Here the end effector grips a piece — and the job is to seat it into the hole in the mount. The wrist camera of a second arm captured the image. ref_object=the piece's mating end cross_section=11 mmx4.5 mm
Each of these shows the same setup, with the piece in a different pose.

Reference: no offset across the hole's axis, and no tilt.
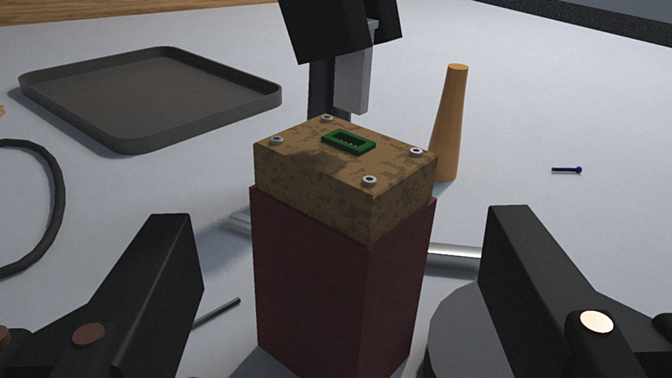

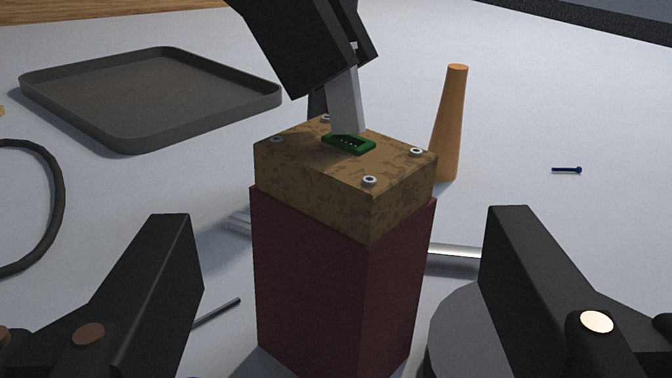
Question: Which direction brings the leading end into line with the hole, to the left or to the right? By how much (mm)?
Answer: 0.0 mm
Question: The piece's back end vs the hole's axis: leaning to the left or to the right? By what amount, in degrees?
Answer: 12° left
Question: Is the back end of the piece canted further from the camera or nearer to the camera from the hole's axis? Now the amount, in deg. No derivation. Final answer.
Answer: 13° further
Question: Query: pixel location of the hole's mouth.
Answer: (348, 139)
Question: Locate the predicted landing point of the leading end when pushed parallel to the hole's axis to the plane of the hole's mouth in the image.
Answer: (348, 139)
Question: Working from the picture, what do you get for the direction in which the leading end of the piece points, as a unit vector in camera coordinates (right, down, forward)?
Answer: [0.15, 0.94, 0.30]

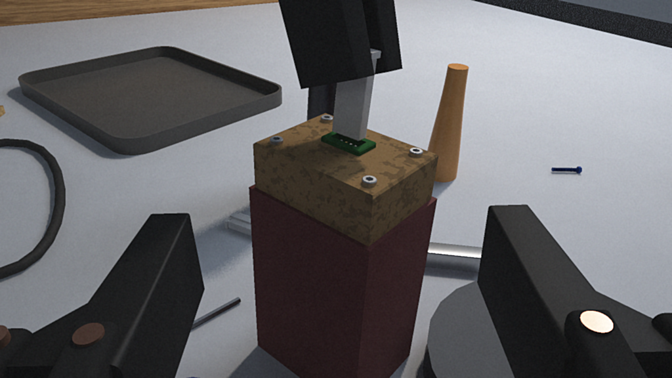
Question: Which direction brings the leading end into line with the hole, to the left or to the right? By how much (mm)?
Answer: 0.0 mm
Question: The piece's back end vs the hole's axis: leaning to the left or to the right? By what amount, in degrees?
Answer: 3° right
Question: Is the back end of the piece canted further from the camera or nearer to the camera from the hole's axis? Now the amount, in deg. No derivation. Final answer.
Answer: 4° further
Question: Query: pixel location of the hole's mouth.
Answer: (348, 139)
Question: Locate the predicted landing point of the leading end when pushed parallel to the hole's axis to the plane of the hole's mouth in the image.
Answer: (348, 139)
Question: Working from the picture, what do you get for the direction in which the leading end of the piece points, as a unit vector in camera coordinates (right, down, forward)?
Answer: [-0.10, 0.88, 0.46]

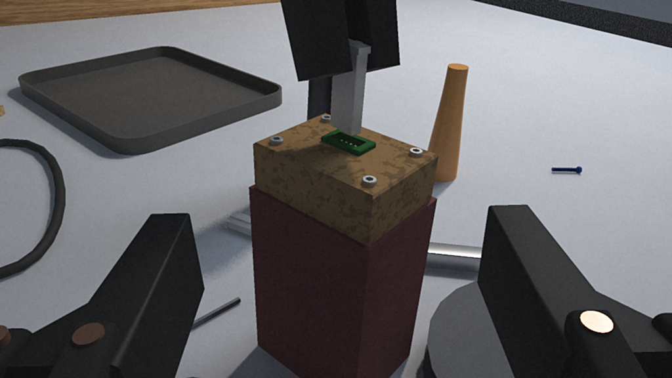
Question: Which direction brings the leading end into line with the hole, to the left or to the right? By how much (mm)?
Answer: 1.3 mm right
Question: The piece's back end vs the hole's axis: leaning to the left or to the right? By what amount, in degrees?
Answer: 1° right
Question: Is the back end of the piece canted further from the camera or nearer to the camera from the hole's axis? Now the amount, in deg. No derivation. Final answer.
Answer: 1° further
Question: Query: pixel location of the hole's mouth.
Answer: (348, 139)
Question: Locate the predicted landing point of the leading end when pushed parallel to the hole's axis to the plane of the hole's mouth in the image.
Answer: (344, 137)
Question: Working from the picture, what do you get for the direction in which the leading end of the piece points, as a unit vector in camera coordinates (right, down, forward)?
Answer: [-0.05, 0.86, 0.51]

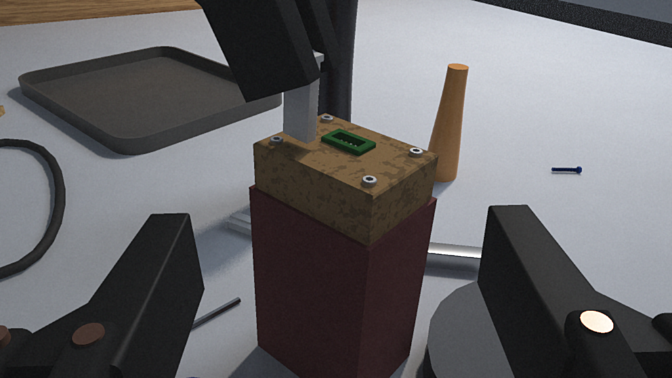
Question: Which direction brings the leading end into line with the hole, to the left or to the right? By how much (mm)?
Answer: 16.3 mm right
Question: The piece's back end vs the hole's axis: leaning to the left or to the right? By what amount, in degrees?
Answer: 2° right
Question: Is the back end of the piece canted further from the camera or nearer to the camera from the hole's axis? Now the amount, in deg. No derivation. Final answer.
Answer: 1° nearer
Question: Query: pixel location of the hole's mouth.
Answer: (348, 139)
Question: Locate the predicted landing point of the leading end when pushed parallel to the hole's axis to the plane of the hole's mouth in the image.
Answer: (299, 139)
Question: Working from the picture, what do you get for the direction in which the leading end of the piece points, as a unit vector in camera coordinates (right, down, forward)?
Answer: [-0.08, 0.84, 0.54]

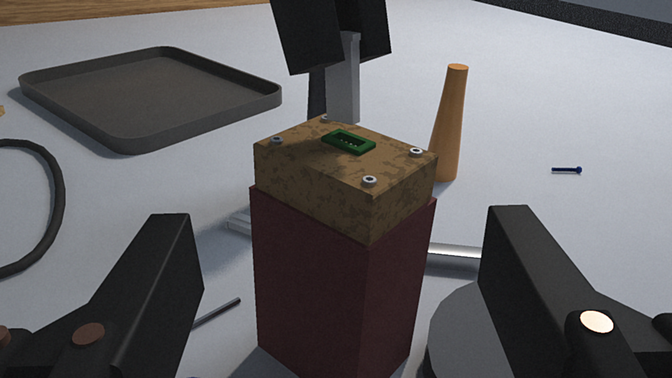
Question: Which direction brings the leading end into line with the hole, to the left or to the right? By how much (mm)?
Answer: 2.1 mm right
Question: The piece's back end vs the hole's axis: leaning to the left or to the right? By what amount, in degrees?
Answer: 4° left
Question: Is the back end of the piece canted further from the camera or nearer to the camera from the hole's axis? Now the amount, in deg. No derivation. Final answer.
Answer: 6° further
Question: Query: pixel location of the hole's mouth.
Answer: (348, 139)
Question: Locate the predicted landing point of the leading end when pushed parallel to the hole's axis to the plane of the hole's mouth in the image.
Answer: (342, 134)
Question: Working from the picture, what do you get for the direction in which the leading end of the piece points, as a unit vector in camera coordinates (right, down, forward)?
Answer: [0.03, 0.91, 0.42]

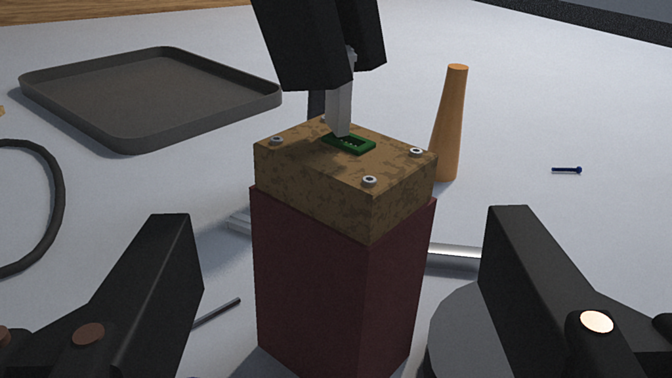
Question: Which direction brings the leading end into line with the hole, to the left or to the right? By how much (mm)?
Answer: 4.2 mm right
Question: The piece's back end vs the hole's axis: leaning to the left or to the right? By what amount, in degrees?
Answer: 0°
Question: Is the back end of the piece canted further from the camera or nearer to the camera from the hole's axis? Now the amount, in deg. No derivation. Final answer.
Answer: 7° nearer
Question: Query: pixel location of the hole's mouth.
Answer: (348, 139)
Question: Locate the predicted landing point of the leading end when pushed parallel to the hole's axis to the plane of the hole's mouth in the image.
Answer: (336, 133)
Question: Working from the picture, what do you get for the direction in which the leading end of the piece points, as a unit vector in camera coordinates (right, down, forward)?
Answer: [-0.04, 0.78, 0.62]

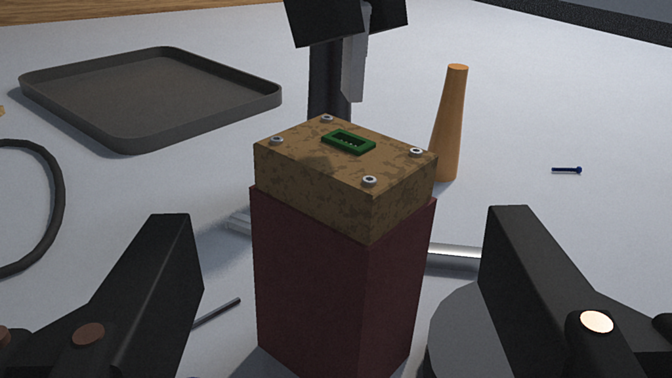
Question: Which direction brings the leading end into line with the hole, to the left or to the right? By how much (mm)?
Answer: 0.0 mm
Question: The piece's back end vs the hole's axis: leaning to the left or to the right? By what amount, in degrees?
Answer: 0°
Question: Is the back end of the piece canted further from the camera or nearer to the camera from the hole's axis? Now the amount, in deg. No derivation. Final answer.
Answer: 0°
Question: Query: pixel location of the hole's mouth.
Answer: (348, 139)
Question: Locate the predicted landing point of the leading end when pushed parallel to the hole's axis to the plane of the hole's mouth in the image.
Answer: (348, 139)
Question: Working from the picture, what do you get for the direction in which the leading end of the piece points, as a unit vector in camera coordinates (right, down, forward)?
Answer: [-0.04, 0.85, 0.52]
